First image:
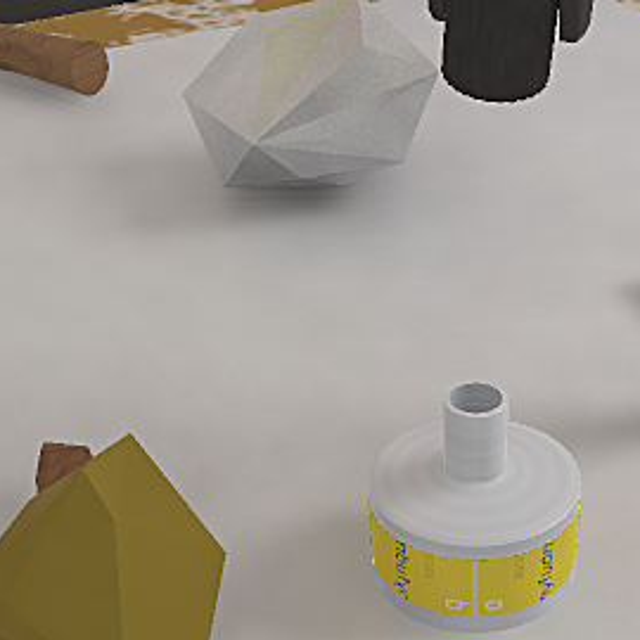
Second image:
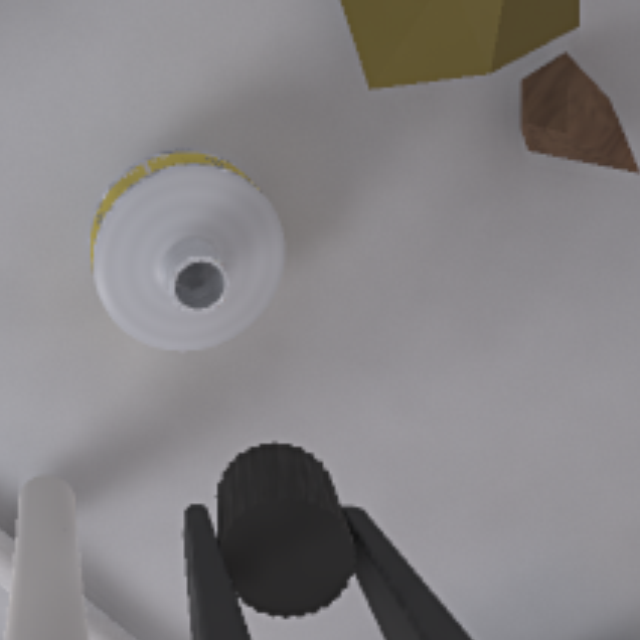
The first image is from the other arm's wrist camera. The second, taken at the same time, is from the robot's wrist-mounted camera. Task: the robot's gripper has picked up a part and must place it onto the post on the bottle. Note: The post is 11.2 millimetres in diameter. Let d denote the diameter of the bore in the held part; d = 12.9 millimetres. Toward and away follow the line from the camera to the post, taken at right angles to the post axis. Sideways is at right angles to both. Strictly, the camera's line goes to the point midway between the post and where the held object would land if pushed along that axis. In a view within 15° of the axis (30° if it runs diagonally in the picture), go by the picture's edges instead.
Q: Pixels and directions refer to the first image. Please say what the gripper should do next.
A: Swing the part's rear end 4° to the left and 10° further from the camera, pivoting on its leading end. Shift the part 2 mm to the left and 20 mm nearer to the camera. Then guide it straight on.

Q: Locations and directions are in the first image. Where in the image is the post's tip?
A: (475, 397)

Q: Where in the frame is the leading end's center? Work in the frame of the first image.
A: (495, 72)

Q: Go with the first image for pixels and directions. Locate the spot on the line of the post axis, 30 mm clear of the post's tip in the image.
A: (477, 237)

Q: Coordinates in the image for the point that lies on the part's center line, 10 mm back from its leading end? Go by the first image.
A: (501, 13)

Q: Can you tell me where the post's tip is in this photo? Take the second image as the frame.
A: (199, 285)

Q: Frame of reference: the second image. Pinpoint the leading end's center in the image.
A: (274, 495)

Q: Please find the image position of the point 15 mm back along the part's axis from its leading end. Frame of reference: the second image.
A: (281, 532)

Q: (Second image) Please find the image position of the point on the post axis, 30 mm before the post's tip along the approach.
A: (224, 337)

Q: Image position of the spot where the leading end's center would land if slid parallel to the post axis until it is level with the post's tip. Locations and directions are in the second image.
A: (225, 381)

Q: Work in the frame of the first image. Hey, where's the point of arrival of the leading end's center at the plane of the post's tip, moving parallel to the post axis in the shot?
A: (490, 336)

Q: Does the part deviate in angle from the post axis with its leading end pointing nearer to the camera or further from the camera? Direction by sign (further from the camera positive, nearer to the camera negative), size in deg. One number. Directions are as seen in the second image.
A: 10
